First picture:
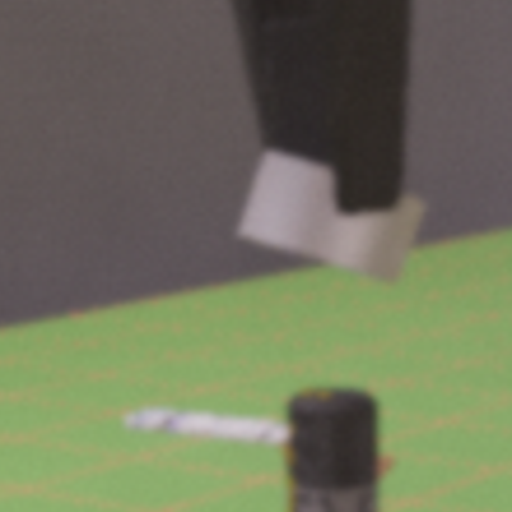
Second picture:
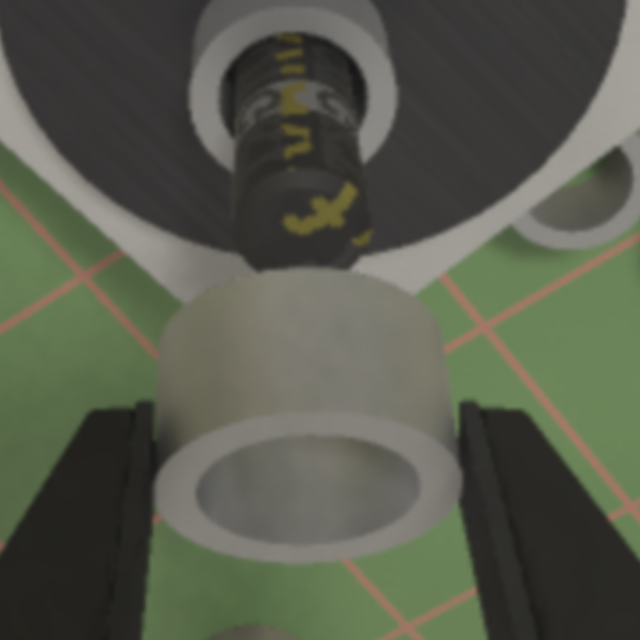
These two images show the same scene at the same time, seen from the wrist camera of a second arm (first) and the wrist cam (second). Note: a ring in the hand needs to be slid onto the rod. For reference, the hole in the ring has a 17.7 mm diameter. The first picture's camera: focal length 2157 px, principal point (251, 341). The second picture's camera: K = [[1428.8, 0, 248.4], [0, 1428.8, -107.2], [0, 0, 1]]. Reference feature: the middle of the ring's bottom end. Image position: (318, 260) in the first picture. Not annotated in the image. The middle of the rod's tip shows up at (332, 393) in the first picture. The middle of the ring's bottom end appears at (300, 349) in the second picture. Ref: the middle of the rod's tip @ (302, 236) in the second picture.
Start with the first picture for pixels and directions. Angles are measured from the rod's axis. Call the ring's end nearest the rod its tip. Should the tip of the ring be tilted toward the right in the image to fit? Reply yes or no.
yes
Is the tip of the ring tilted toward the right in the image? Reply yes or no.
no
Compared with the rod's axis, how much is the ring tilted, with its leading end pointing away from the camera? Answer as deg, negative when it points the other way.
-8
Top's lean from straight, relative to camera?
8° away from the camera.
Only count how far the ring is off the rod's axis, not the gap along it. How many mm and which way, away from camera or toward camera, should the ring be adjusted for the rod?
1.8 mm away from the camera.
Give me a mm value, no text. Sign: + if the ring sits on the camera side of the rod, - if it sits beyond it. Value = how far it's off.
1.8
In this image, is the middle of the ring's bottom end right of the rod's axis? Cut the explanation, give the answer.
no
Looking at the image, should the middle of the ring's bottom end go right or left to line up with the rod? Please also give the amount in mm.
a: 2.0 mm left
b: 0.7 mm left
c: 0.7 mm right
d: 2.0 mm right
d
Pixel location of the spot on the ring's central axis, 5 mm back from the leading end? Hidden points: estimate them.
(329, 227)
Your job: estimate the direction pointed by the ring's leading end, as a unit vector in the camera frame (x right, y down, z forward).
[-0.31, 0.95, 0.05]
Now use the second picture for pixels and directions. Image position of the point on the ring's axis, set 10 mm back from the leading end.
(306, 460)
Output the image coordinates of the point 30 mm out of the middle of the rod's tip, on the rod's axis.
(317, 454)
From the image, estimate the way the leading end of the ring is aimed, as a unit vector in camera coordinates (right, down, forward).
[-0.02, -0.65, 0.76]
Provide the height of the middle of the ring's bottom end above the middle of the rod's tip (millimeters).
20.3 mm
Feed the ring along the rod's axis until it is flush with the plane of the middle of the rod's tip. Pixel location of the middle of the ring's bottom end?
(292, 214)
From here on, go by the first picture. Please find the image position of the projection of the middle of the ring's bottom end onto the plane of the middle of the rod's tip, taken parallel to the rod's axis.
(318, 395)
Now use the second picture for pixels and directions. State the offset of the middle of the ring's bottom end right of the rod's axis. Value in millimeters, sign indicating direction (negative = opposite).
-0.9
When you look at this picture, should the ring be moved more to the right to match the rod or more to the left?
right
